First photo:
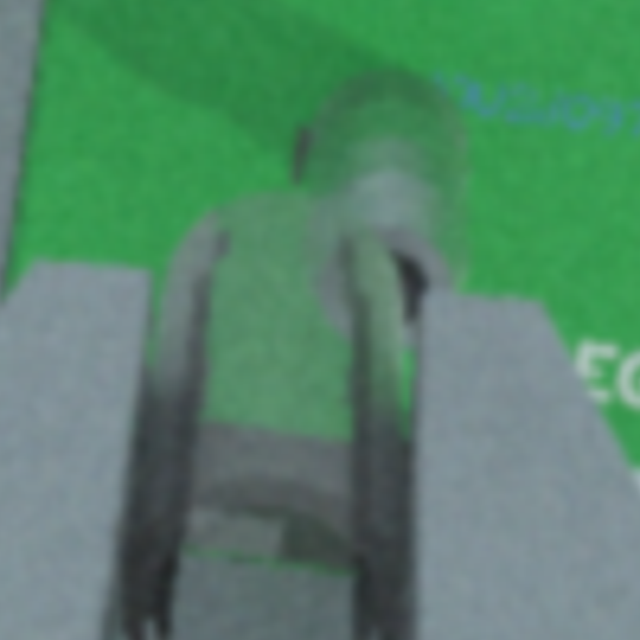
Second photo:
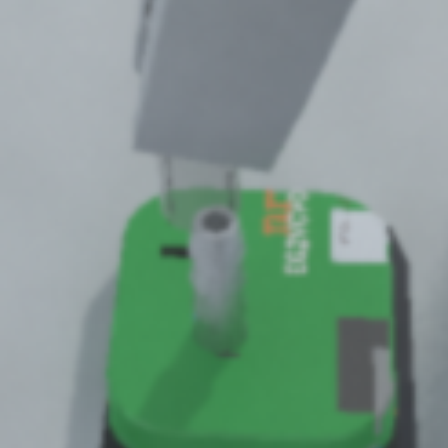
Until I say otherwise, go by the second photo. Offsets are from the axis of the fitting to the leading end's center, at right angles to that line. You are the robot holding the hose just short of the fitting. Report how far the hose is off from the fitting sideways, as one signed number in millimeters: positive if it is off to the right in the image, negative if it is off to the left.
-1.9 mm
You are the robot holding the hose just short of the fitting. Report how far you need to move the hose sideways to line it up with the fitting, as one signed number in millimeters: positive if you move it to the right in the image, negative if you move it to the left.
+1.9 mm
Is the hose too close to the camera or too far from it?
Too close
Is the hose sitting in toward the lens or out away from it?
in
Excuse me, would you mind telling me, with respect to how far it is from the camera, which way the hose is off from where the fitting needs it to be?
Too near the camera
